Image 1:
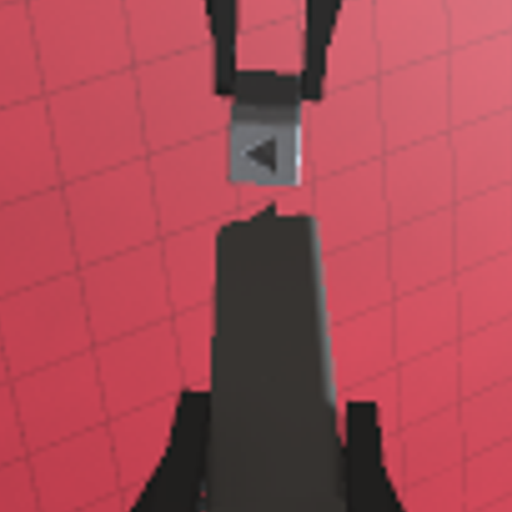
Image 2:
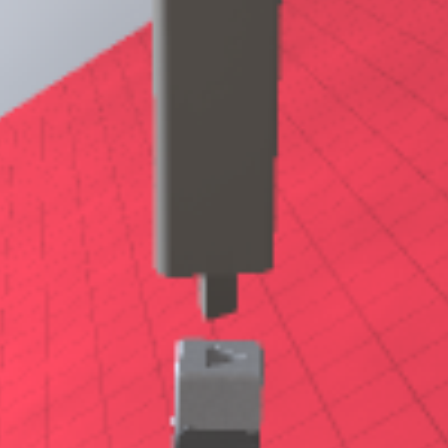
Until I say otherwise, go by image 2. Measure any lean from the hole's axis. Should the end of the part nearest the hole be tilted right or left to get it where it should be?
left

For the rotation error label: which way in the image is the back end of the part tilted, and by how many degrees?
Left, 1.7°

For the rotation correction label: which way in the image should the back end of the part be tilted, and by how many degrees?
Right, 1.7°

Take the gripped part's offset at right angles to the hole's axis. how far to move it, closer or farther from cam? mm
closer, 7.7 mm

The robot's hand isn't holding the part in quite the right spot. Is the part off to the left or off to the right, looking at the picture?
It's off to the left.

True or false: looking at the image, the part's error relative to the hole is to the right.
False

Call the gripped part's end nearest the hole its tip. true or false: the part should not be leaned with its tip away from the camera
false
